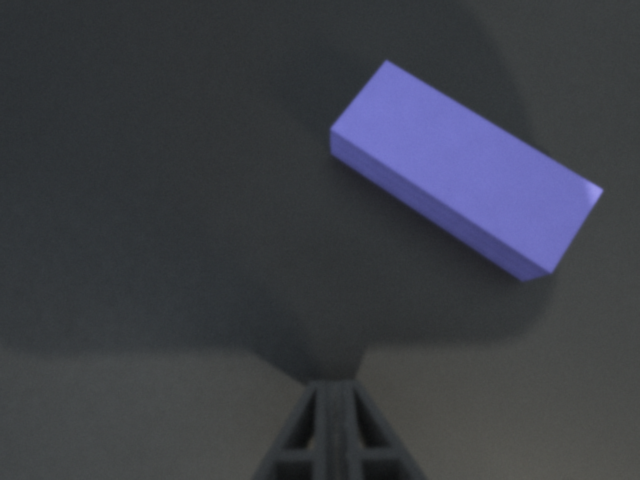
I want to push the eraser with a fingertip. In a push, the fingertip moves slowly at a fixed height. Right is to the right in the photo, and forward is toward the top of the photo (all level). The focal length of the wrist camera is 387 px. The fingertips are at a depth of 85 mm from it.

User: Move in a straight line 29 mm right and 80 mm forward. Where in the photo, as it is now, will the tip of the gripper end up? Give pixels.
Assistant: [441, 80]

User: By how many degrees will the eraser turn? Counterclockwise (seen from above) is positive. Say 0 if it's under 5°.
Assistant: -45
